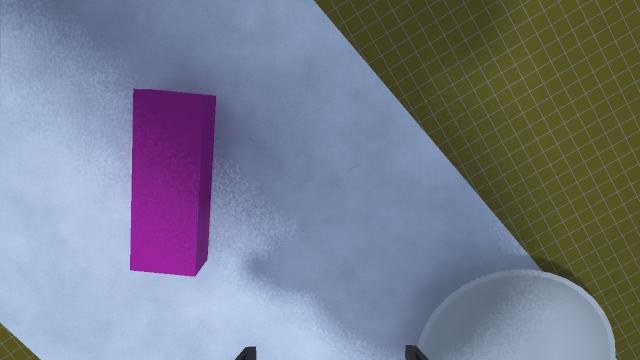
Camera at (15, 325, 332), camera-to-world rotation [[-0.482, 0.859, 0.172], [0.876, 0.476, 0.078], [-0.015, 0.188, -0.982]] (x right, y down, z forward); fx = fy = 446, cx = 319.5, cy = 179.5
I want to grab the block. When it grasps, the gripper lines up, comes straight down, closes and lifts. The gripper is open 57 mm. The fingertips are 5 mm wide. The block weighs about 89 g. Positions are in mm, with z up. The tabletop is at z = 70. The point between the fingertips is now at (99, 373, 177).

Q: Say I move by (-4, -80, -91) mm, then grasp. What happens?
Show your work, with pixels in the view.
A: Open fingertips: (160, 193) and (260, 191)
Their height above the table: 15 mm
Way in: a finger hits the block at (152, 193).
Answer: A finger hits the block on the way in.

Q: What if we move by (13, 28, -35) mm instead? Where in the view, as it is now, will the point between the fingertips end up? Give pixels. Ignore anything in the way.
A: (368, 358)
